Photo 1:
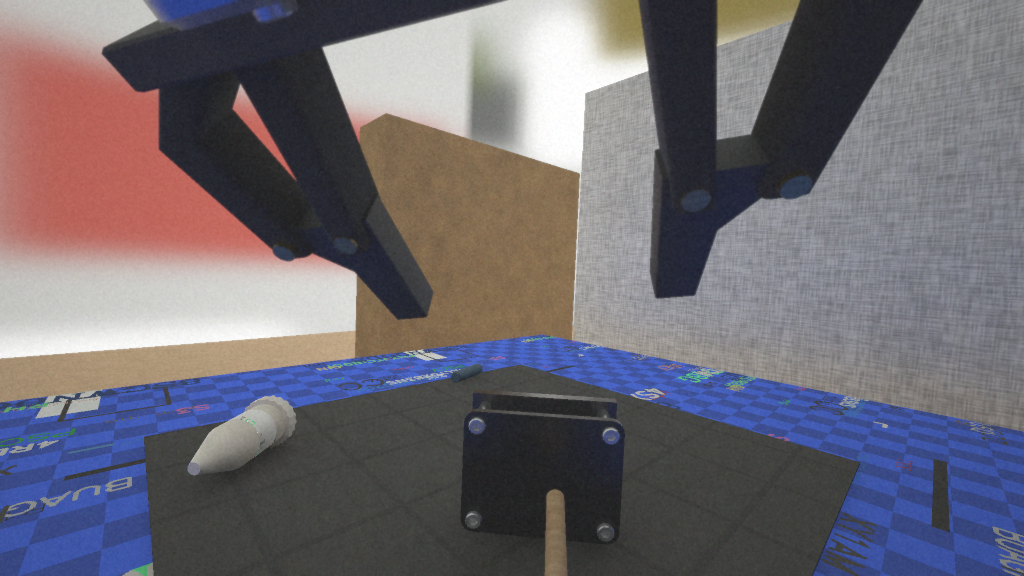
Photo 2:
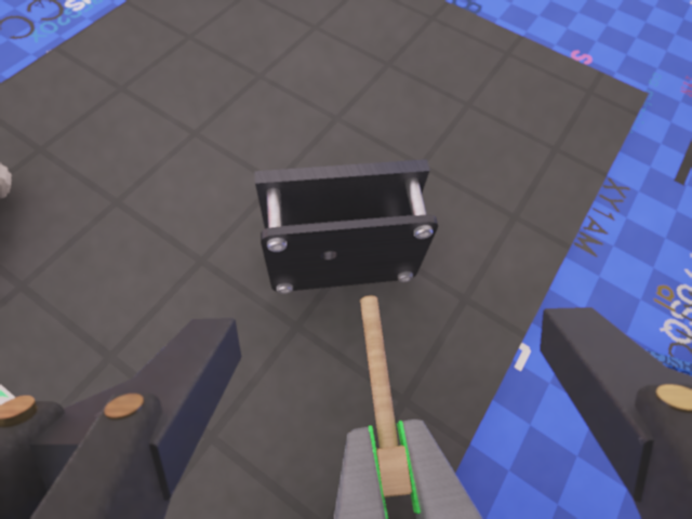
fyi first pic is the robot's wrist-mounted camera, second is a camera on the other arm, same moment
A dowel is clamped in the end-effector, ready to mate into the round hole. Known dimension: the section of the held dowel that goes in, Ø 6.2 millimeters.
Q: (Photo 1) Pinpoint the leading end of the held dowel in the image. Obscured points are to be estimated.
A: [555, 496]
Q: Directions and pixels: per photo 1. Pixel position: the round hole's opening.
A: [522, 461]
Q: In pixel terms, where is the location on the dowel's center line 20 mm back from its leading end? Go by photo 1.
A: [555, 539]
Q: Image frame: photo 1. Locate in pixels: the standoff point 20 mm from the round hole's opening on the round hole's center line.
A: [518, 488]
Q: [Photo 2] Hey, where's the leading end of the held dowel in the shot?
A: [368, 298]
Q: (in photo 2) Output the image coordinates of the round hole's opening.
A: [329, 255]
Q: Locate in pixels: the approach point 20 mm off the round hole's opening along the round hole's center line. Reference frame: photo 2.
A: [335, 304]
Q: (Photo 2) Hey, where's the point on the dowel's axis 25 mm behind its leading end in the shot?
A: [377, 366]
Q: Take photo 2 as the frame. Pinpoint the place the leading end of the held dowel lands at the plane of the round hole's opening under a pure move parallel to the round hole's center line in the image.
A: [361, 256]
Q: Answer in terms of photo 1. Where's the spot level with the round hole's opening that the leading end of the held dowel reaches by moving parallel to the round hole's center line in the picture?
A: [554, 471]
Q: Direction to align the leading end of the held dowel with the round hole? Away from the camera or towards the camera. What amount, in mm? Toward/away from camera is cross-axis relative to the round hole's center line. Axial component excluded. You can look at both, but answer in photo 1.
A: 3 mm towards
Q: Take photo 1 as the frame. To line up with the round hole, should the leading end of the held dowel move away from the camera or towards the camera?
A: towards
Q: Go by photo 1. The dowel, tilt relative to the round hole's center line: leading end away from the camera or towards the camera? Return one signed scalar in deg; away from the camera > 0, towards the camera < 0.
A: -5
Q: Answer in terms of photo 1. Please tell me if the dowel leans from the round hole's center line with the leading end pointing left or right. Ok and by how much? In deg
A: 1° right
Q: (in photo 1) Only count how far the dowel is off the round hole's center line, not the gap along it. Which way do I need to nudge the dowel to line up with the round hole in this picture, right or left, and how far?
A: Left, 13 mm
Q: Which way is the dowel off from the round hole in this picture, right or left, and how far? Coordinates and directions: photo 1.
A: Right, 13 mm
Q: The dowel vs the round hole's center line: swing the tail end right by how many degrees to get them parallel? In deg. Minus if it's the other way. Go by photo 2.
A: 1
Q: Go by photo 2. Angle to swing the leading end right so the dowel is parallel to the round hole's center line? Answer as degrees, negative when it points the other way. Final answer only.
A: -1
